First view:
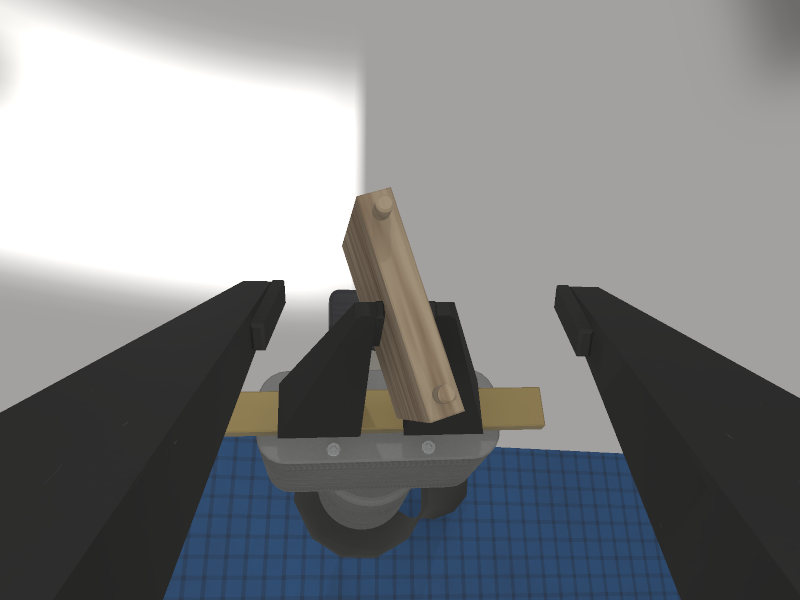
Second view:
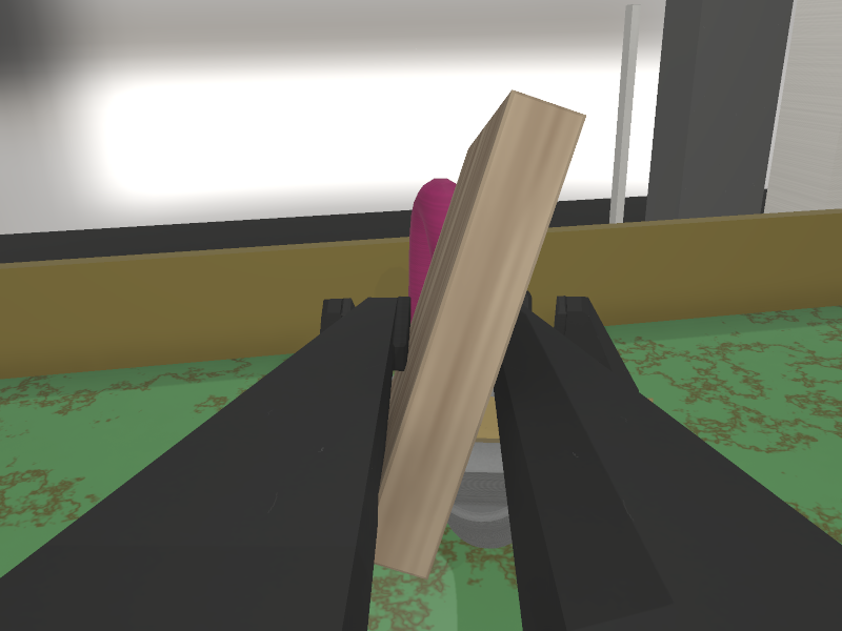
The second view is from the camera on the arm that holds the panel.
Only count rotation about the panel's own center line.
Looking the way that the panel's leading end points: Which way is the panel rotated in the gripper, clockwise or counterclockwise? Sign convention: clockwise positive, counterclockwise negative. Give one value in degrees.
17.1

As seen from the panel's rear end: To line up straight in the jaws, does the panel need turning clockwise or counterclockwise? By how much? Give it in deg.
Counterclockwise, 17.1 degrees

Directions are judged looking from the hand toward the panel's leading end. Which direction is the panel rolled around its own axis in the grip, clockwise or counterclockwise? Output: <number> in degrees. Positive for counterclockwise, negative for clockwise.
-17.1
